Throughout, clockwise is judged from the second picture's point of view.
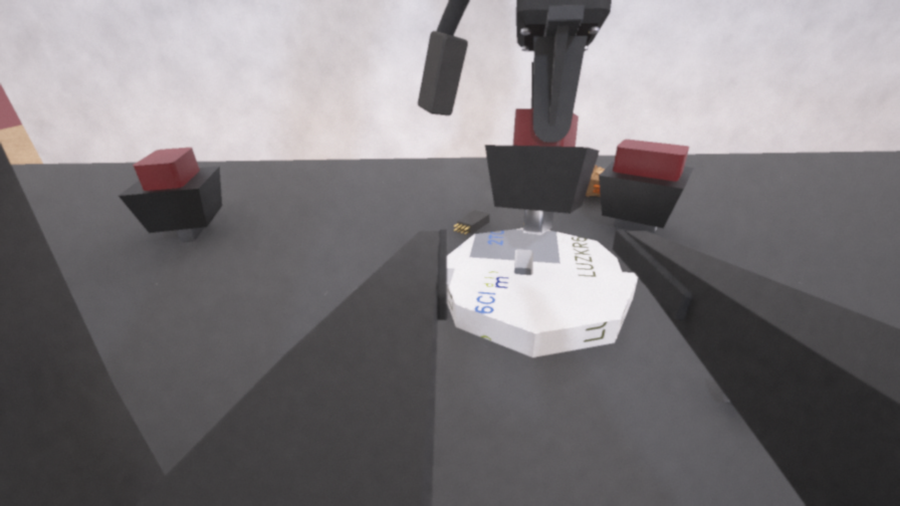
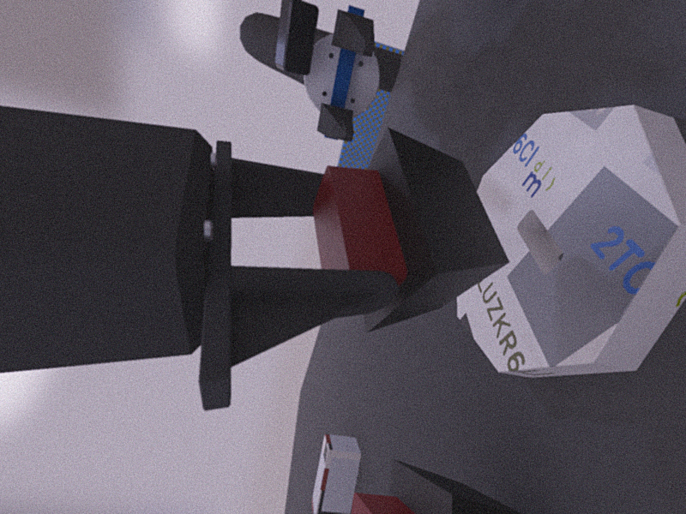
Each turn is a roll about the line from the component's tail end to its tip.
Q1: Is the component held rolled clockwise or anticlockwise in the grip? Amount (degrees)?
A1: 16° clockwise
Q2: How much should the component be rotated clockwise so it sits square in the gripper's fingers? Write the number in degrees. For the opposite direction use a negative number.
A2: -16
